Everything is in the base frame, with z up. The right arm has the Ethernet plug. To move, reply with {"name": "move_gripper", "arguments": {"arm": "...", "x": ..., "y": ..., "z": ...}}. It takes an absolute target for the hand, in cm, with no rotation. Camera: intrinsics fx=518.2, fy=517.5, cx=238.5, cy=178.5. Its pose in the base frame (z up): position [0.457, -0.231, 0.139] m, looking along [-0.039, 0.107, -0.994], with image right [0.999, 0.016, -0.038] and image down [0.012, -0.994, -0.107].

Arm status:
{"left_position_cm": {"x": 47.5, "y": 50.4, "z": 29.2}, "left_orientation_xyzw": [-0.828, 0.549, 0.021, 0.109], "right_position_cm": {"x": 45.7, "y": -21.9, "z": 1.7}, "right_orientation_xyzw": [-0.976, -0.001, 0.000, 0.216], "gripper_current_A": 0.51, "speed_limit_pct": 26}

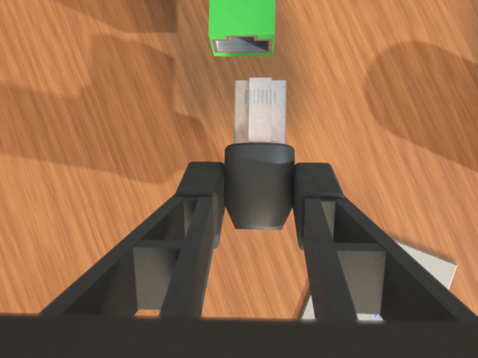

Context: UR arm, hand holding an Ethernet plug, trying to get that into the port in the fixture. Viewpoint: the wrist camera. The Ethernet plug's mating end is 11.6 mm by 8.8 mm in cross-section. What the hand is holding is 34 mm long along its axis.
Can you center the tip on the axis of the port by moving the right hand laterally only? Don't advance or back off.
{"name": "move_gripper", "arguments": {"arm": "right", "x": 45.3, "y": -21.9, "z": 1.9}}

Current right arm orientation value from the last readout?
[-0.976, -0.001, 0.000, 0.216]
